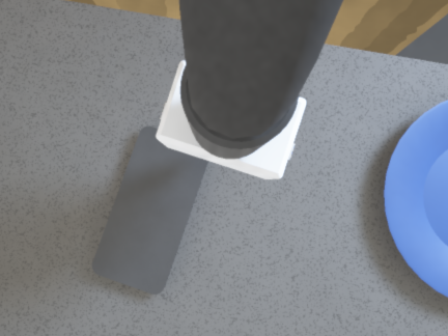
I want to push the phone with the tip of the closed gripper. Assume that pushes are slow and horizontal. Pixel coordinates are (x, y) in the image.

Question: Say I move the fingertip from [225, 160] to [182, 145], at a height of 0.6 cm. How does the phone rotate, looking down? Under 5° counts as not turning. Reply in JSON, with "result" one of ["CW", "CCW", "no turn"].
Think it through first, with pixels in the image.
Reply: In the image, it goes mostly left.
The center of mass is at [152, 208].
The push's line passes above the center of mass.
Pushing left, above the center of mass, turns it counterclockwise.
Answer: {"result": "CCW"}
